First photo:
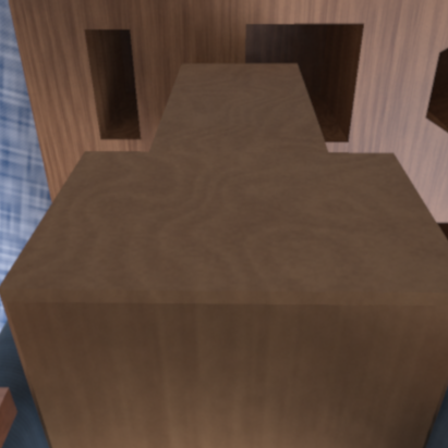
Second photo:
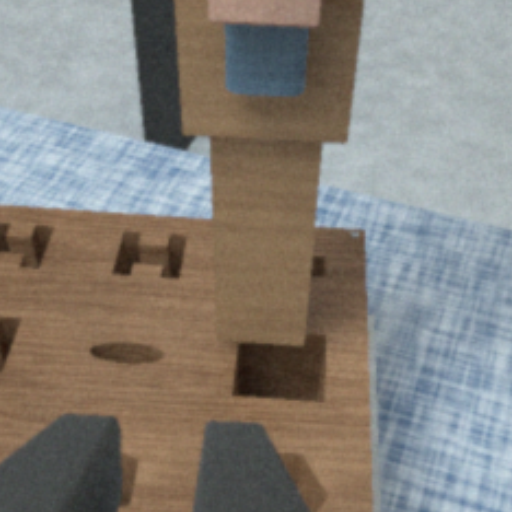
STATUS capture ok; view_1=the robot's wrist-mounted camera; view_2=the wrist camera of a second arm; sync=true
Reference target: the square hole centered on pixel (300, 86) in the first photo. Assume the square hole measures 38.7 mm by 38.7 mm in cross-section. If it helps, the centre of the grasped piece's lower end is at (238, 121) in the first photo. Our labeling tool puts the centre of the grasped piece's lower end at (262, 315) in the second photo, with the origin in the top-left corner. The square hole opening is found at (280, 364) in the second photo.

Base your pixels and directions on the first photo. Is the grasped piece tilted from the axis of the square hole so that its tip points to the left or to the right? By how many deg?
2.0 deg right
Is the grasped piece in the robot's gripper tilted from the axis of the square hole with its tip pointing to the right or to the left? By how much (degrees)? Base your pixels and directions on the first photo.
2.0 deg right
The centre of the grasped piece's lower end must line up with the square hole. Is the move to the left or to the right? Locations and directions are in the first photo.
right
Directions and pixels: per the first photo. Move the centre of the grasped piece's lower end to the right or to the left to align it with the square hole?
right
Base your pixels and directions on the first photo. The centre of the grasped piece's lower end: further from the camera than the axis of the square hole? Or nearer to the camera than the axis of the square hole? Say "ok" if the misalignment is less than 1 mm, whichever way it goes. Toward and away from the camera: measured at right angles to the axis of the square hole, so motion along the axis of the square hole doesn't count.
further
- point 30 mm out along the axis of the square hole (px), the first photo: (312, 111)
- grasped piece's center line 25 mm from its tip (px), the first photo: (238, 146)
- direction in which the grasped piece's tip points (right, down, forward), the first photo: [0.02, -0.62, 0.79]
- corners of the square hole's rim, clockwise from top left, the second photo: (239, 328), (326, 334), (324, 402), (231, 395)
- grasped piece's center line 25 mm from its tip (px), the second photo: (264, 270)
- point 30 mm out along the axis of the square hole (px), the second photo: (284, 314)
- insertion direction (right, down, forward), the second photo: [-0.03, 0.61, 0.79]
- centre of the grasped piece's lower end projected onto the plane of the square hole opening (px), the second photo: (262, 326)
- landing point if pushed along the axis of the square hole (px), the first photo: (238, 115)
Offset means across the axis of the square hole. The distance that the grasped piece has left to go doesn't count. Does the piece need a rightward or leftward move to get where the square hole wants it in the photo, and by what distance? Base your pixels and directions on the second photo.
Rightward, 9.2 mm
